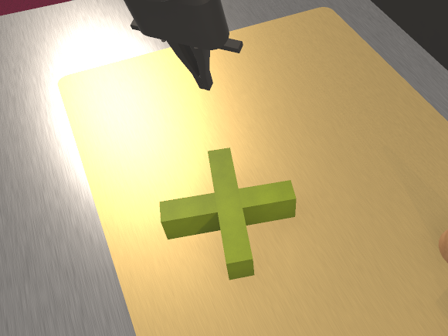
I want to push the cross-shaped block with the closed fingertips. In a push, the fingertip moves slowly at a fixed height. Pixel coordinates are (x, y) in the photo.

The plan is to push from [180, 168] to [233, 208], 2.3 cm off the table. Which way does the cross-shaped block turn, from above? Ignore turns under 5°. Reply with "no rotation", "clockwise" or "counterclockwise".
no rotation
